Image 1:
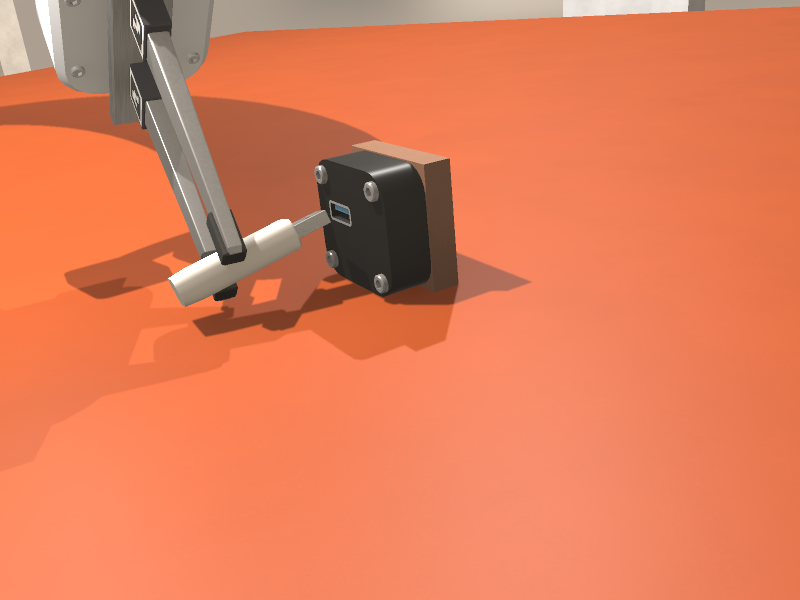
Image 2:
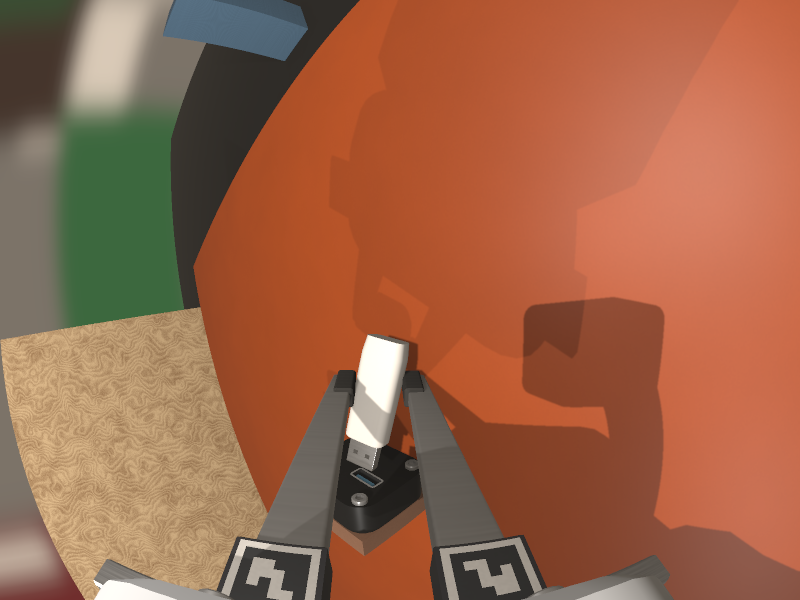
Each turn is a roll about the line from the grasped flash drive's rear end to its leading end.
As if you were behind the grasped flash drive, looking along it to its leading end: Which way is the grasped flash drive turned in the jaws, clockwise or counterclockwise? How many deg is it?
27.4 degrees clockwise

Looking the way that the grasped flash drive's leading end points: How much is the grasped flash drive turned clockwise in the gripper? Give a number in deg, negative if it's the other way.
27.4
